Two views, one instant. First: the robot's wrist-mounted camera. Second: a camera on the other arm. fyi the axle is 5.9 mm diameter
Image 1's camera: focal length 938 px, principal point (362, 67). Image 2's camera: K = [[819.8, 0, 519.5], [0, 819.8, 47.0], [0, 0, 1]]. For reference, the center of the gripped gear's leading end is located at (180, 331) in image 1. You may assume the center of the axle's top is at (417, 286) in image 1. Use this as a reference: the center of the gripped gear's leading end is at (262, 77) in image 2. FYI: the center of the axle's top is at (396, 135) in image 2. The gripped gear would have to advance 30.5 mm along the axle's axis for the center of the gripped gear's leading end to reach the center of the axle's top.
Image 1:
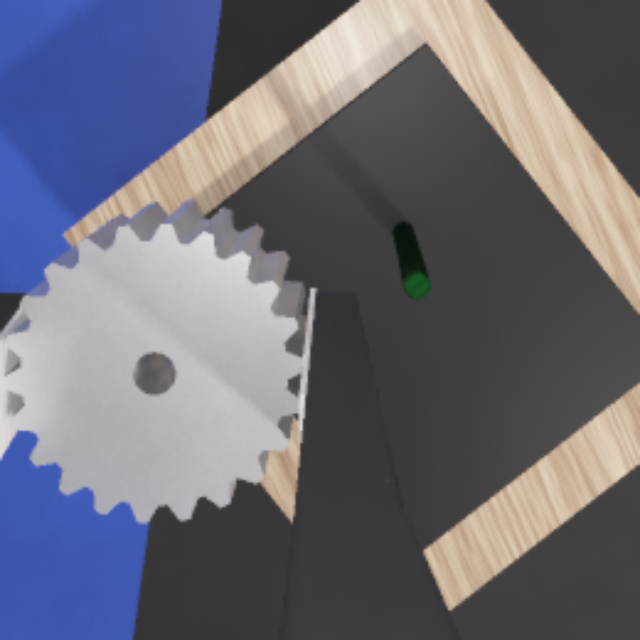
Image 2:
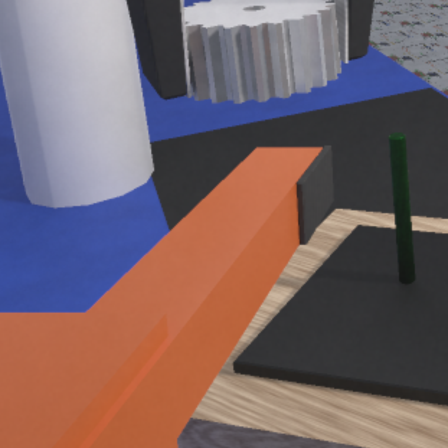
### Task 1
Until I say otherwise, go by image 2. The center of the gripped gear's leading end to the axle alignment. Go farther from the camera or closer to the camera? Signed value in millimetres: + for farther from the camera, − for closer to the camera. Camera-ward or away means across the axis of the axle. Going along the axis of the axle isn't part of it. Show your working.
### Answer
Image 2: leading end at (262, 77), axle at (396, 135)
Image 1: leading end at (180, 331), axle at (417, 286)
Let g be the gap along the axis, d the offset away from image 2's camera, and s the offset to the right in image 2
s ≈ -40.4 mm
In image 2 it looks 20.8 mm out along the axis: 0.93 g + 0.36 d + 0.03 s = 20.8
In image 1 it looks -2.7 mm out along the axis: 0.26 g - 0.76 d + 0.6 s = -2.7
Solving: g = 30.6 mm, d = -17.9 mm
So: 17.9

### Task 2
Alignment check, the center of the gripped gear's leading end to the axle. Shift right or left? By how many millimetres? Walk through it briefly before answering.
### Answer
Leading end at (262, 77), axle at (396, 135)
Gap along the axis ≈ 30.5 mm
Pushed straight on, it lands at (273, 170)
Its miss has a component of 126.1 px left
Scale that way ≈ 3.12 px/mm
Offset = 126.1 / 3.12 = 40.4 mm
So: Right, 40.4 mm
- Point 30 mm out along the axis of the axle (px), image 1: (428, 329)
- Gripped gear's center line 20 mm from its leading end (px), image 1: (156, 370)
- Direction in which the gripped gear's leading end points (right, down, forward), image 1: [-0.01, -0.03, 1.00]
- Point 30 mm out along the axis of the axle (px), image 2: (390, 51)
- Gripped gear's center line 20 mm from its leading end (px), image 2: (254, 13)
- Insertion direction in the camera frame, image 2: [0.03, 0.96, 0.27]
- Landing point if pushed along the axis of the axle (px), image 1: (207, 286)
